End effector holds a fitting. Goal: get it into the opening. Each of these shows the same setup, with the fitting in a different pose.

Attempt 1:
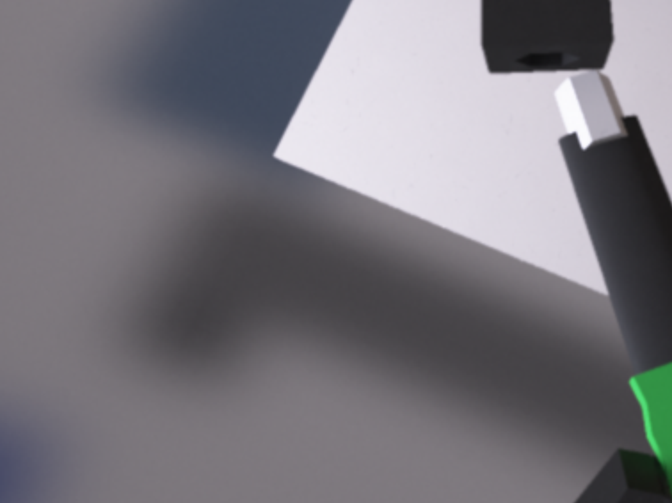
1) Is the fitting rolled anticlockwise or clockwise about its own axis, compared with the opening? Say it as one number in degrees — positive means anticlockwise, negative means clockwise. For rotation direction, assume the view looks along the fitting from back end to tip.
-1
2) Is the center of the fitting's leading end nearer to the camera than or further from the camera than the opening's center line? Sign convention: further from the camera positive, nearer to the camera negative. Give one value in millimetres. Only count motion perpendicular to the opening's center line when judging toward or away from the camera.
+0.2
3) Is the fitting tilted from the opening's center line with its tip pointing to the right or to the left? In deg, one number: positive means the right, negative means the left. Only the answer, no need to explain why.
-15
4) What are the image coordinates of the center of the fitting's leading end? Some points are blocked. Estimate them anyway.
(581, 83)
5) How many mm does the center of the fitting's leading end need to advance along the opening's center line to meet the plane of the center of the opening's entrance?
4.0 mm

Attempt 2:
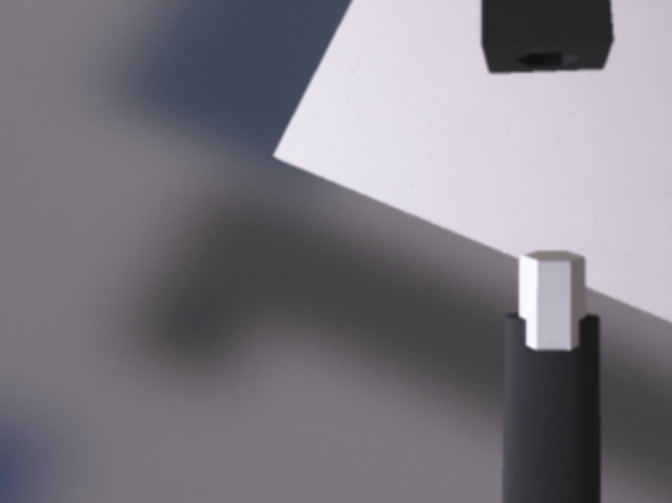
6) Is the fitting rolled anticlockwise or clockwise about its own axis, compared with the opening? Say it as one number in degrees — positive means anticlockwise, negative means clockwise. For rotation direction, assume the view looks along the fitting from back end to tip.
0
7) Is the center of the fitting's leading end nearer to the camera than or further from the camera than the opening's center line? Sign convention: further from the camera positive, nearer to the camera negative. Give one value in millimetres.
-5.3
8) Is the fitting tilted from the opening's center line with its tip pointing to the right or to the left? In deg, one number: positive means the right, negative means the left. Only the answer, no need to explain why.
+3
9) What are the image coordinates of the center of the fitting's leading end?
(553, 255)
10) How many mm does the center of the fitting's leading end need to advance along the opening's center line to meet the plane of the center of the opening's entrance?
28.3 mm

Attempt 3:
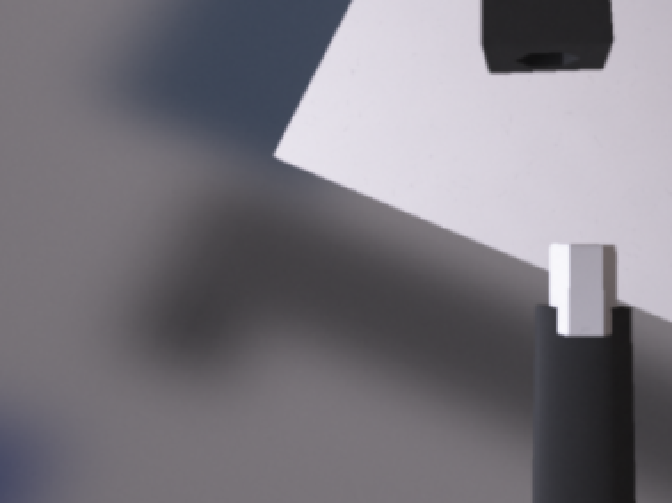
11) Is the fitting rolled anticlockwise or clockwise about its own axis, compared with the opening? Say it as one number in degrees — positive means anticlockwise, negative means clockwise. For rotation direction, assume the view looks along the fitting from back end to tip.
-1
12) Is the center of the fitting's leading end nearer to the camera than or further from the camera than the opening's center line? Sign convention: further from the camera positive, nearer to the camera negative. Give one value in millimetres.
-6.8
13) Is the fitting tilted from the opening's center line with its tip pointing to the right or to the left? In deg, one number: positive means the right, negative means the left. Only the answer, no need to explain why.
+3
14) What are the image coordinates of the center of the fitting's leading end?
(583, 244)
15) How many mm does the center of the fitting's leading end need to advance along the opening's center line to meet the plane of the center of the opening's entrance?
27.0 mm

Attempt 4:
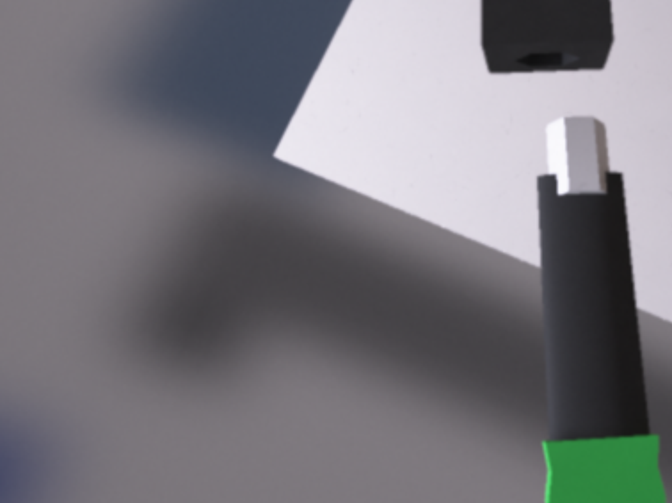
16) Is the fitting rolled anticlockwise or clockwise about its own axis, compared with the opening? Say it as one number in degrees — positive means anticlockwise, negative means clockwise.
-3
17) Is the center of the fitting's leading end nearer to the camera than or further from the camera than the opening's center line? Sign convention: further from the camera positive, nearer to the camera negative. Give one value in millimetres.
-0.8
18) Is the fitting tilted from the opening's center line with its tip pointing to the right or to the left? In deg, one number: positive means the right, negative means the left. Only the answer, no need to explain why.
-1
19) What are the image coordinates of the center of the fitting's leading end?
(576, 124)
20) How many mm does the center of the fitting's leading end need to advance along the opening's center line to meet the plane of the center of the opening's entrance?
10.2 mm

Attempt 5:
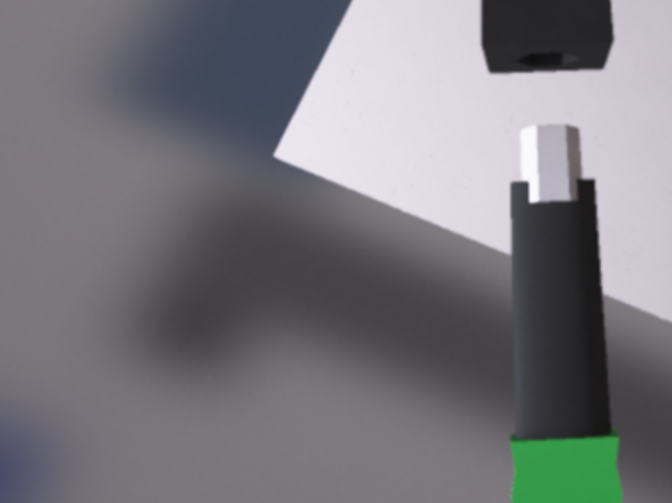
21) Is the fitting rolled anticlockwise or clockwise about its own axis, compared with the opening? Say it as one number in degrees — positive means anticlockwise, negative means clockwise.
0
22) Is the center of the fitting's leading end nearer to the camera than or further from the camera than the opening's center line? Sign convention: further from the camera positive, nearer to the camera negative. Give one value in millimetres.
0.0
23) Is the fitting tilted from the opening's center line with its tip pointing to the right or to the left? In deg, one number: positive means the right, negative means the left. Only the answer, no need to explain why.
0
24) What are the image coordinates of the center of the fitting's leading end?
(550, 128)
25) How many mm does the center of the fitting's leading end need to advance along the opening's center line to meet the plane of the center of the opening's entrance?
10.6 mm
